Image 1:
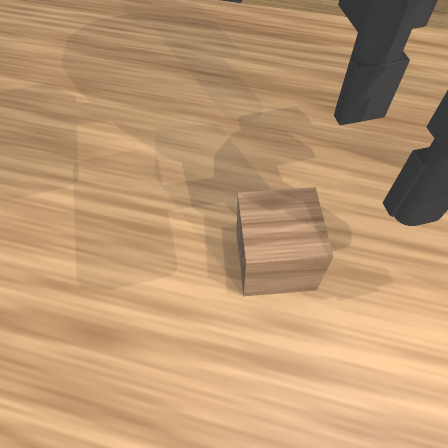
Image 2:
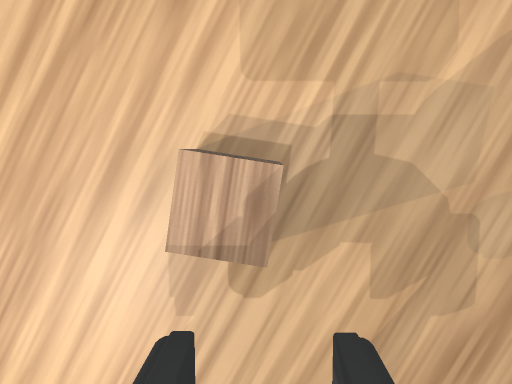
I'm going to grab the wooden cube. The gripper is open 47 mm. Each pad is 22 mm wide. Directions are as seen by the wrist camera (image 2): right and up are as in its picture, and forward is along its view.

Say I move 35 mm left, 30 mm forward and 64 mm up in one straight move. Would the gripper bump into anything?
Yes

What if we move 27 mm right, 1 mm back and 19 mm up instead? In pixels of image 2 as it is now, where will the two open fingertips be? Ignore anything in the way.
[274, 309] and [412, 310]

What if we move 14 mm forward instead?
[200, 349] and [325, 350]

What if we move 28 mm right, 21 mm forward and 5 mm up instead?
[273, 329] and [393, 330]

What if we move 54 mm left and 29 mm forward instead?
[76, 335] and [189, 336]

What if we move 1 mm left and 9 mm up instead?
[192, 337] and [329, 338]
